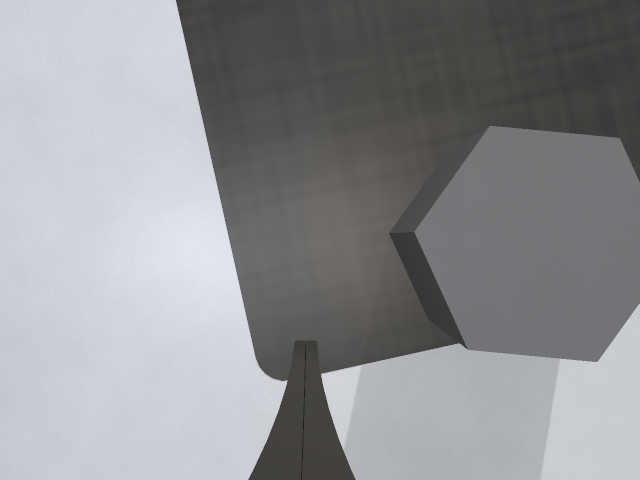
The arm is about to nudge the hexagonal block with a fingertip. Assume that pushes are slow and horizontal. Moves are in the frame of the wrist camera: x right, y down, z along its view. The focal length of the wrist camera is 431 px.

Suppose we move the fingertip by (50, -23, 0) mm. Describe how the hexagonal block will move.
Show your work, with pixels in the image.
The push goes from (306, 345) to (484, 264).
In the image, it goes mostly right.
The center of mass is at (508, 243). Projected to the push's height, it's at (531, 243).
The push's line passes through the center of mass.
Pushing right, through the center of mass, slides it with almost no turn.
Answer: It slides along with almost no turn.
